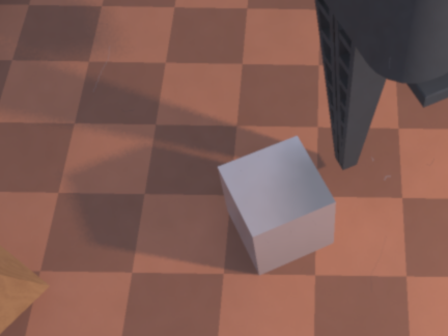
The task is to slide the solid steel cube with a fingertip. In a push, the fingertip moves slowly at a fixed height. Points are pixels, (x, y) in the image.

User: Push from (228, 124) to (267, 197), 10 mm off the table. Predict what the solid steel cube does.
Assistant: It slides along with almost no turn.
